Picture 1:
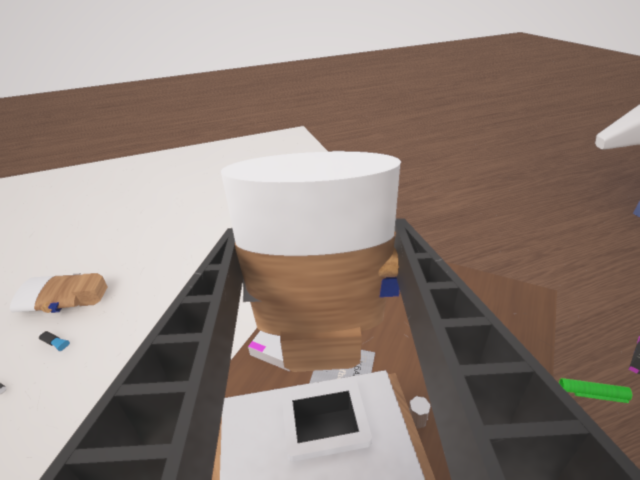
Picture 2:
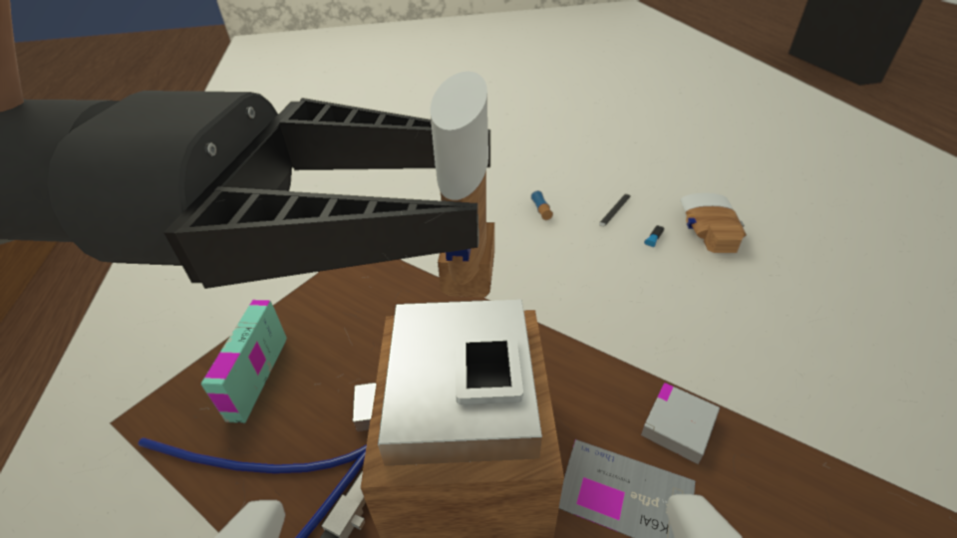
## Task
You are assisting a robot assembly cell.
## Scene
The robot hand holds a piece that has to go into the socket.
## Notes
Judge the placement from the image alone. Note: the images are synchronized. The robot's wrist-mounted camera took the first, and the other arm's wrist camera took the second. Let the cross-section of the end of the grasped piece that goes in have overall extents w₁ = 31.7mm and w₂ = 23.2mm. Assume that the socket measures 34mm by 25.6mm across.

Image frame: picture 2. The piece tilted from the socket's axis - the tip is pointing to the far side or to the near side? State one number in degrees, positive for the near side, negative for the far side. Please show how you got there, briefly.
If it were straight, the piece would be seen about 48° from end-on
It's seen about 48° from end-on
Its top leans 48 - 48 = 0°
=> 0
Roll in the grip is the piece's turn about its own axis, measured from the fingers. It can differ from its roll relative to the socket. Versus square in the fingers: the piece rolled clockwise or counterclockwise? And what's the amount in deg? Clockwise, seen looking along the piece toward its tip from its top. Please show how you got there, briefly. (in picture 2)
Across its tip, its midline runs from (451, 278) to (487, 280)
Square in the fingers, that would run from (451, 278) to (487, 280)
So it's rolled about 0°
=> 0°
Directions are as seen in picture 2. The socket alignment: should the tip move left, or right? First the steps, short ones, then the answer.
Tip at (469, 279), socket at (487, 363)
Gap along the axis ≈ 65.8 mm
Pushed straight in, it lands at (474, 363)
Its miss has a component of 13.6 px left
Scale that way ≈ 1.72 px/mm
Offset = 13.6 / 1.72 = 7.9 mm
=> right
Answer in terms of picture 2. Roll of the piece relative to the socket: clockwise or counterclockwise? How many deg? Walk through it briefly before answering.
Across its tip, its midline runs from (451, 278) to (487, 280)
Matched to the socket, that would run from (451, 280) to (487, 278)
So it's rolled about 7° clockwise
=> 7° clockwise
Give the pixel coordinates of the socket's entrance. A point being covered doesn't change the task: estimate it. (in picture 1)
(324, 415)
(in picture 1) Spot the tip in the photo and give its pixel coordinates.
(321, 352)
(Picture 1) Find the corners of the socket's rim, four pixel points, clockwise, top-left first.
(292, 400), (349, 390), (359, 431), (297, 443)
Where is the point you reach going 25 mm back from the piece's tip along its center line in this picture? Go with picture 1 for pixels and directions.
(319, 314)
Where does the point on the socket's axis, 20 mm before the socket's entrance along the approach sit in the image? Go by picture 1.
(323, 395)
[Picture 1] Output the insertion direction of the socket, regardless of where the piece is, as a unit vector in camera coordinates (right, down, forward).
[0.04, 0.80, 0.59]
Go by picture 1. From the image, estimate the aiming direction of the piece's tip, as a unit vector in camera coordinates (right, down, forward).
[0.04, 0.80, 0.59]
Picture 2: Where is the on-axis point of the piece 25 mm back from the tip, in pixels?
(467, 239)
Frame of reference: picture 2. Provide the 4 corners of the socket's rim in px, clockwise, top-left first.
(465, 342), (507, 340), (512, 386), (466, 388)
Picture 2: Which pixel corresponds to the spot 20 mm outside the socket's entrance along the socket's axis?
(487, 340)
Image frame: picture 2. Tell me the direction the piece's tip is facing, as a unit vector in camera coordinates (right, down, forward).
[0.03, 0.76, 0.65]
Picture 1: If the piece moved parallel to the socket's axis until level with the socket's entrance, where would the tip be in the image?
(326, 429)
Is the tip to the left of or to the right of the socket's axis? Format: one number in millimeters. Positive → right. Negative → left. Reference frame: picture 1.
0.5
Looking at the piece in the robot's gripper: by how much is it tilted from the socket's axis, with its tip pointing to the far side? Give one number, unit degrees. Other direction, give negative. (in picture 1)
0
